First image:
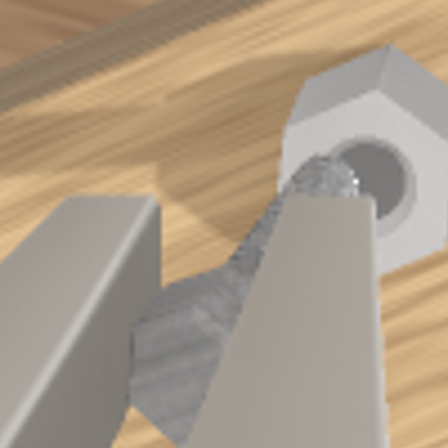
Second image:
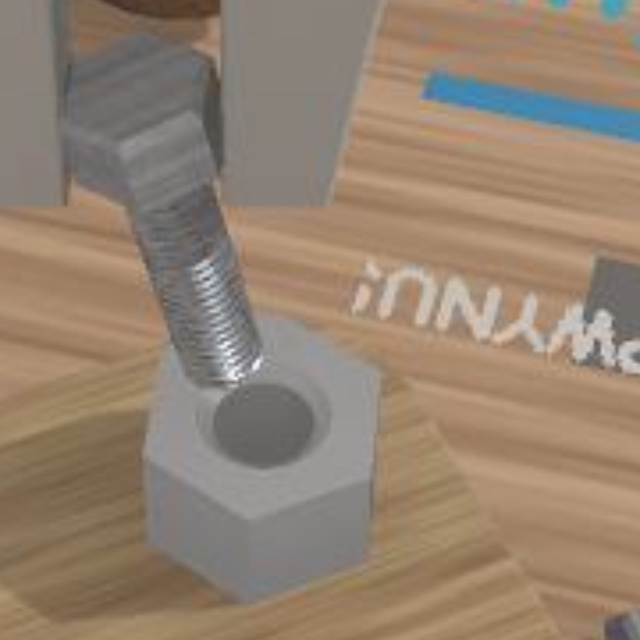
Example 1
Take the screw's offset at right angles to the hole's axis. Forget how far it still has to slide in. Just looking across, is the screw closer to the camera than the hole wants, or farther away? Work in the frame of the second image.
farther away
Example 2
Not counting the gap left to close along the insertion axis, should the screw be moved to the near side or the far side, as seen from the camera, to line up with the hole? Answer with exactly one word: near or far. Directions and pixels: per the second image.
near
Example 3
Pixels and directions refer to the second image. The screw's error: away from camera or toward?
Away from the camera.
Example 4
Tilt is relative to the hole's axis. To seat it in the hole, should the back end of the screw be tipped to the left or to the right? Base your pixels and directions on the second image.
right
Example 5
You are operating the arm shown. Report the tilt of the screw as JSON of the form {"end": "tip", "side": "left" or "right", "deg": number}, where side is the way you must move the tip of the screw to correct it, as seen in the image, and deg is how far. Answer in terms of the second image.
{"end": "tip", "side": "left", "deg": 11}
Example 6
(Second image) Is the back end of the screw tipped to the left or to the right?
left
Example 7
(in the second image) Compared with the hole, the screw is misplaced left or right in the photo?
Left
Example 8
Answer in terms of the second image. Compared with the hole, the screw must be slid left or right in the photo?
Right
